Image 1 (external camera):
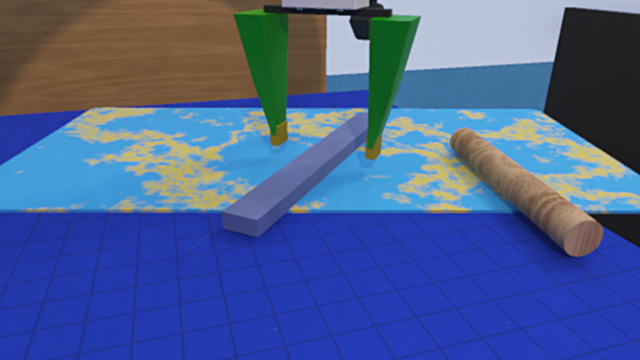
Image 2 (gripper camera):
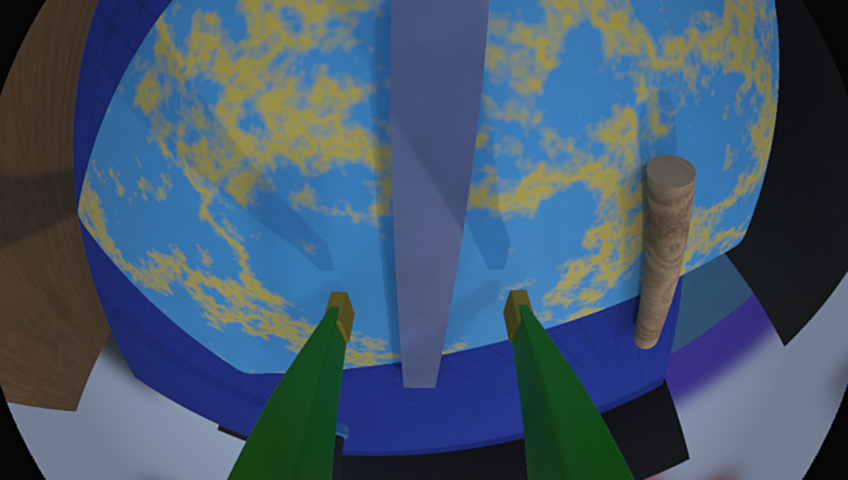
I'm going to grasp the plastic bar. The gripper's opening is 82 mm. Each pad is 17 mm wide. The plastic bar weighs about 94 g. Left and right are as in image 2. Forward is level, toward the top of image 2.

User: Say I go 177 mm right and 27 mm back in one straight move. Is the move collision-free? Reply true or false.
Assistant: false
